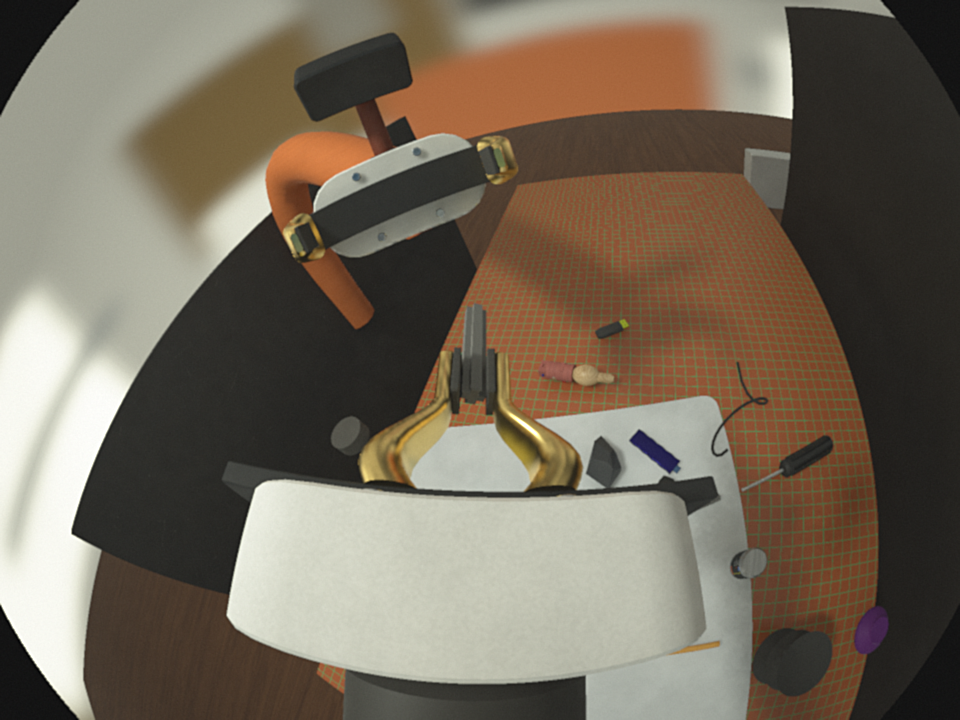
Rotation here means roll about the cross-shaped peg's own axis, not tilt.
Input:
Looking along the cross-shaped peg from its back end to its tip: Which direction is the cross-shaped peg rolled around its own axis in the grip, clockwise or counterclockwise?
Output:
clockwise
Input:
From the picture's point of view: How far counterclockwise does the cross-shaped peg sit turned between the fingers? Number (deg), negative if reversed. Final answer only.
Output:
-13.8
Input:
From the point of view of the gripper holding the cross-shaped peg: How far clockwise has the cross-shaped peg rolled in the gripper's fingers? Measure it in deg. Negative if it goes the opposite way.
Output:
13.8
